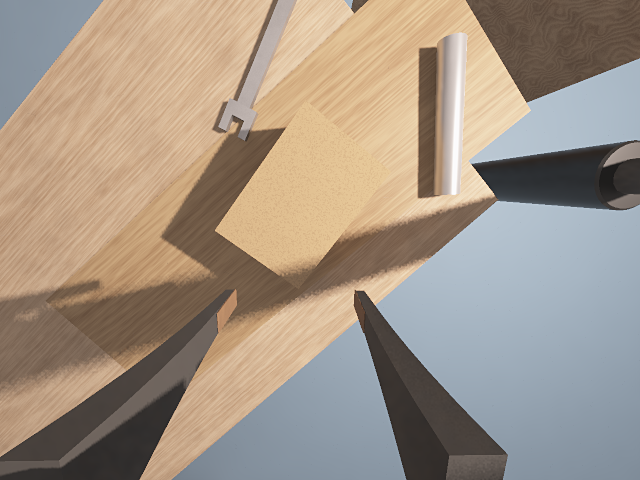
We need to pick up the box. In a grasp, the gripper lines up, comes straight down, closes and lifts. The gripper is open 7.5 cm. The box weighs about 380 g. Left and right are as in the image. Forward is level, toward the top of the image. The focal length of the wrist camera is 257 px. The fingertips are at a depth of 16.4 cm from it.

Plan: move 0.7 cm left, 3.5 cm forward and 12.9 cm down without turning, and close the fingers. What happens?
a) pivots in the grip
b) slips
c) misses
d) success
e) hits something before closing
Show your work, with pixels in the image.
Open fingertips: (262, 217) and (330, 218)
Their height above the table: 7.0 cm
Way in: a finger hits the box at (332, 216).
Answer: e
